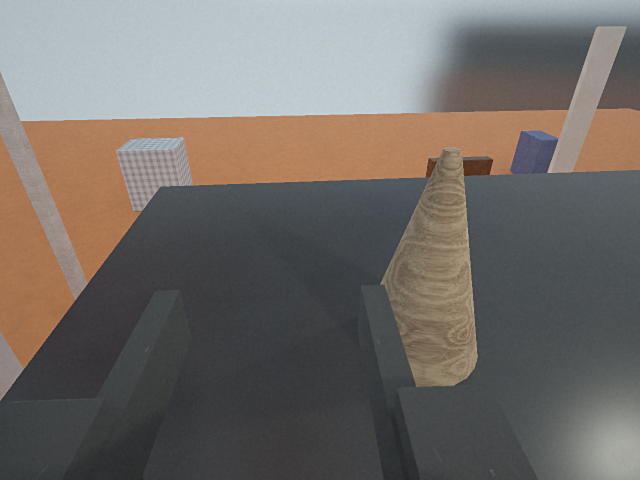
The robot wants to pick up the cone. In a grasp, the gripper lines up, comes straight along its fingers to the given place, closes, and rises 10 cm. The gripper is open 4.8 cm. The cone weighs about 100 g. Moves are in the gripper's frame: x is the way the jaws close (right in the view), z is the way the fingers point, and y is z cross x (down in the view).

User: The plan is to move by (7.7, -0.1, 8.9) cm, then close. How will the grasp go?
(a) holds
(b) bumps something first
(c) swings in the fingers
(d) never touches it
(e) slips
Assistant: a

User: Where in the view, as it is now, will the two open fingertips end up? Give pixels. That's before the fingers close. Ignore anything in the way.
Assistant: (392, 184) and (487, 182)

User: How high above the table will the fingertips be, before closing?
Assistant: 9.8 cm

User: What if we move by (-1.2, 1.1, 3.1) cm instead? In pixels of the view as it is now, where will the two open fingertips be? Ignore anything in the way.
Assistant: (182, 277) and (312, 274)

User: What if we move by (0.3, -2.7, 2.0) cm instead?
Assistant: (199, 193) and (364, 190)

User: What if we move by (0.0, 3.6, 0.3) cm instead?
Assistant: (210, 386) and (351, 381)

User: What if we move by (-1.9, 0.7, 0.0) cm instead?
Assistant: (124, 329) and (291, 324)
